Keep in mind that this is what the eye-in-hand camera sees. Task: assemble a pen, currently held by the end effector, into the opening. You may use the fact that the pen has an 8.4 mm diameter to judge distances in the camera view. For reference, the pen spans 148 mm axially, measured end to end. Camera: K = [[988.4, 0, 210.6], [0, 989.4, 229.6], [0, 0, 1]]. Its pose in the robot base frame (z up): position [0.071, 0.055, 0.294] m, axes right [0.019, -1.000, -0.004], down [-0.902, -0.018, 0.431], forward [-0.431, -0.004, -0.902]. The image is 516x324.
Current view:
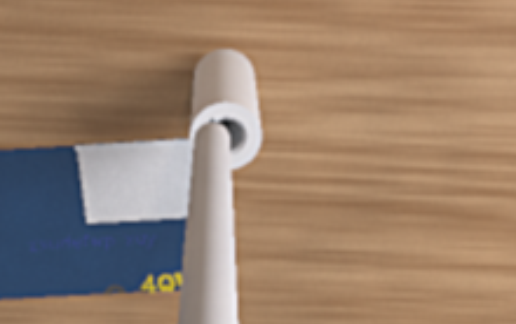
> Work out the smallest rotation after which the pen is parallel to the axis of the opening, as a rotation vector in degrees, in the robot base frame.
[0, -5, 0]
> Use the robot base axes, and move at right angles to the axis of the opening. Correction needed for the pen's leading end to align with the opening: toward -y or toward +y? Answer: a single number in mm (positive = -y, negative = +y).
3.7
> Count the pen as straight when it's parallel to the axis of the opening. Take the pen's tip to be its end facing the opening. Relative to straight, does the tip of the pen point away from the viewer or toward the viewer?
away
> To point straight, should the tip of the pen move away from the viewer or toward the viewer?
toward
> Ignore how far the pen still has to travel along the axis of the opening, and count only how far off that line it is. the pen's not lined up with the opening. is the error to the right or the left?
to the left
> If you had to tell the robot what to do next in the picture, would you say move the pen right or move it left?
I'd say move it right.
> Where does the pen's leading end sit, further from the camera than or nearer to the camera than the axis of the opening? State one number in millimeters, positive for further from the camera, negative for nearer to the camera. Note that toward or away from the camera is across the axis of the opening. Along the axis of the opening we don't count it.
-6.6
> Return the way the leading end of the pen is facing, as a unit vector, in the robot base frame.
[-0.09, 0.00, -1.00]
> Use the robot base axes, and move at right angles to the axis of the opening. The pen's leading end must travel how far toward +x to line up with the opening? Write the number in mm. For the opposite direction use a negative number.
-6.5
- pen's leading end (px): [212, 120]
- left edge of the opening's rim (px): [208, 136]
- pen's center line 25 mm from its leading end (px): [211, 146]
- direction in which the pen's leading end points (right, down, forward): [0.01, -0.35, 0.94]
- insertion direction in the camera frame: [0.00, -0.43, 0.90]
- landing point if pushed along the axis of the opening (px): [212, 112]
